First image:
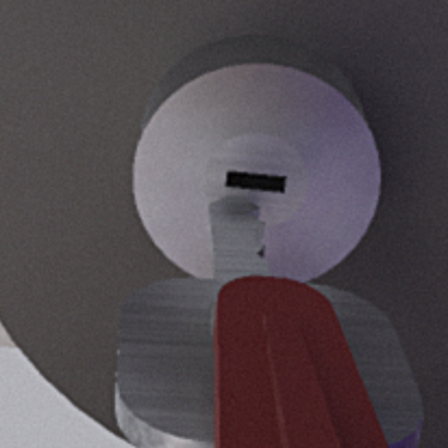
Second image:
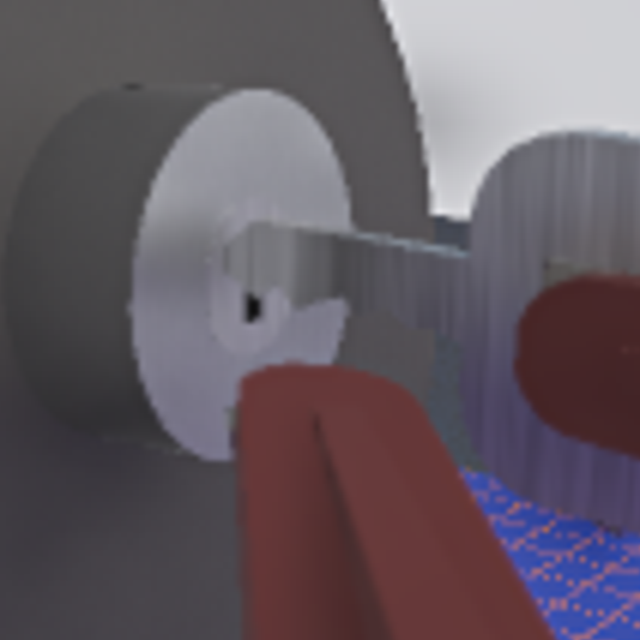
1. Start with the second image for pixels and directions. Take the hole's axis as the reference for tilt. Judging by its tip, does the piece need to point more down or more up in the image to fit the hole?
down
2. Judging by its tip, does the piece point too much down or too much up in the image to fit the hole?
up
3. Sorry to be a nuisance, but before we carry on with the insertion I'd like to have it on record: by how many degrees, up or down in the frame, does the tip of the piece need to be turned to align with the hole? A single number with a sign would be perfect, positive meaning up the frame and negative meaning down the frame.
-4°
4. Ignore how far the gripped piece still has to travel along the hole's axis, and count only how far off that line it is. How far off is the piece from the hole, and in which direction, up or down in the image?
1.6 mm up
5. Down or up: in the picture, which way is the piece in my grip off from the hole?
up
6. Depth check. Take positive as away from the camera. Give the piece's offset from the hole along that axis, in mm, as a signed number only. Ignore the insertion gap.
-3.6
